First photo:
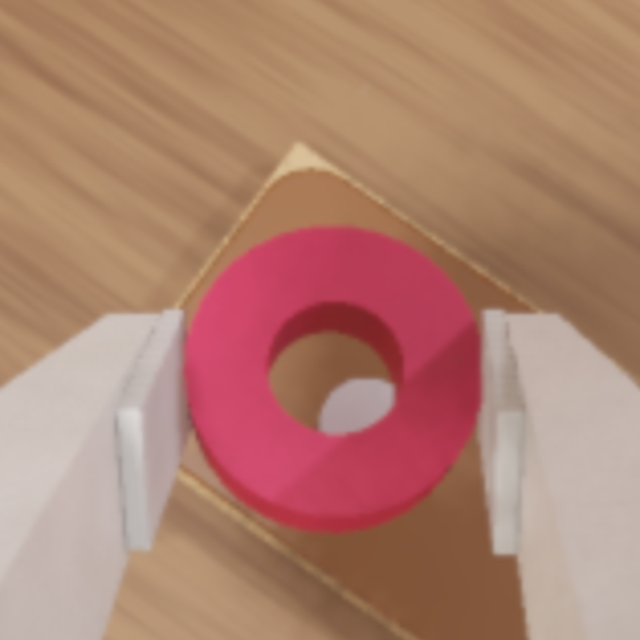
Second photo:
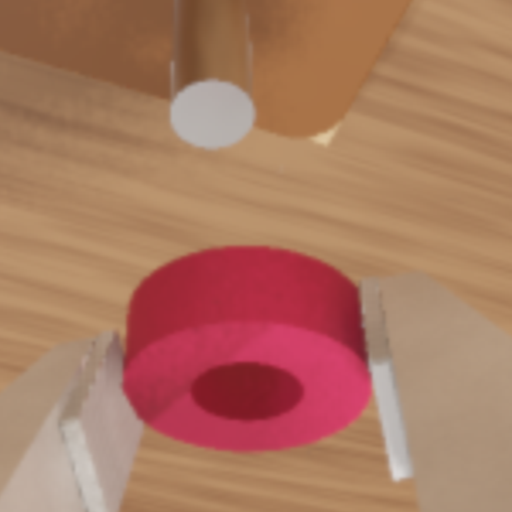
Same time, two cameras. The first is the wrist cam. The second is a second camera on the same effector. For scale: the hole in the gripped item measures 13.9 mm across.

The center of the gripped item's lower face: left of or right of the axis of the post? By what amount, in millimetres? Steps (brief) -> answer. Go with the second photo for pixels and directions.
Leading end at [247, 318], post at [212, 115]
Gap along the axis ≈ 45.0 mm
Pushed straight on, it lands at [237, 106]
Its miss has a component of 25.6 px right
Scale that way ≈ 6.46 px/mm
Offset = 25.6 / 6.46 = 4.0 mm
=> Right, 4.0 mm

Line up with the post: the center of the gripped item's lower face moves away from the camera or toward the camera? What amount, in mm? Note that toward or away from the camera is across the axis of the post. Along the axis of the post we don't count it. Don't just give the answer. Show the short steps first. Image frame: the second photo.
Leading end at [247, 318], post at [212, 115]
Gap along the axis ≈ 45.0 mm
Pushed straight on, it lands at [237, 106]
Its miss has a component of 7.7 px toward the camera
Scale that way ≈ 5.18 px/mm
Offset = 7.7 / 5.18 = 1.5 mm
=> Away, 1.5 mm

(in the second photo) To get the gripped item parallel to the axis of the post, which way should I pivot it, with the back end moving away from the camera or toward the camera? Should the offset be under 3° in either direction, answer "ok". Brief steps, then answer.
If it were straight, the gripped item would be seen about 46° from end-on
It's seen about 55° from end-on
Its back end leans 55 - 46 = 9° away from the camera, so its leading end points toward the camera
=> Toward
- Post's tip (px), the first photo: [366, 424]
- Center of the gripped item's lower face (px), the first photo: [329, 394]
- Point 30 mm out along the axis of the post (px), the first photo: [367, 402]
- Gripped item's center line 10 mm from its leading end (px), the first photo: [335, 369]
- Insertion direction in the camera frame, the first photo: [-0.01, 0.19, 0.98]
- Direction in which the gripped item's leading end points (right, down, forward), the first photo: [-0.09, 0.33, 0.94]
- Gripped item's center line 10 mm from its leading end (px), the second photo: [247, 385]
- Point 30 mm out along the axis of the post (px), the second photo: [214, 246]
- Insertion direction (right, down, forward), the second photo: [-0.06, -0.70, 0.72]
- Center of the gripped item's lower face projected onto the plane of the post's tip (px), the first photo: [336, 429]

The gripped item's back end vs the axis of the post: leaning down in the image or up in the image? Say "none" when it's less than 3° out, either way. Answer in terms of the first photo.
Up

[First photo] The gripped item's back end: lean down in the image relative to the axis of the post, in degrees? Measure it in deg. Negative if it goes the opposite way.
-8
